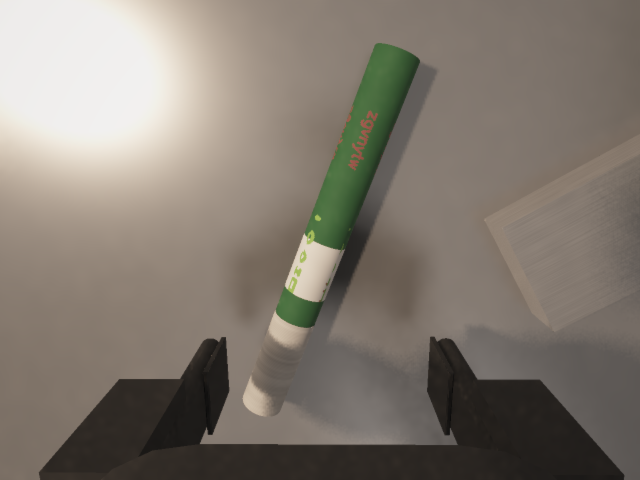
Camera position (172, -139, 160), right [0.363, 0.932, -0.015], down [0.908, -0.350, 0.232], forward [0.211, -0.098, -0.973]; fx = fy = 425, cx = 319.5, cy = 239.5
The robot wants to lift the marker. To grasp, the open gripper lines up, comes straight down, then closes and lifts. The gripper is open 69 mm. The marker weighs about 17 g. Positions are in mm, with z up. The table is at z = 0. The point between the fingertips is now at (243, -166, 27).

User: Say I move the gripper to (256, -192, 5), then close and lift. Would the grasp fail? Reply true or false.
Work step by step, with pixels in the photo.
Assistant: Open fingertips: (194, 385) and (363, 386)
Their height above the table: 5 mm
Way in: clear.
The fingers overlap it by 11 mm from their tips.
Width at the pads: 21 mm
Once gripped, the pads press on it head-on.
Weight: about 17 g
Center of mass: (322, 246), 63 mm horizontally from the middle of where it's gripped
The pads can hold that.
Answer: false

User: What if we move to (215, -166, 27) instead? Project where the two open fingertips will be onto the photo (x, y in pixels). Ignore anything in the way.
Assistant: (194, 293) and (402, 293)

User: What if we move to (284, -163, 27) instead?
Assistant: (280, 456) and (470, 457)
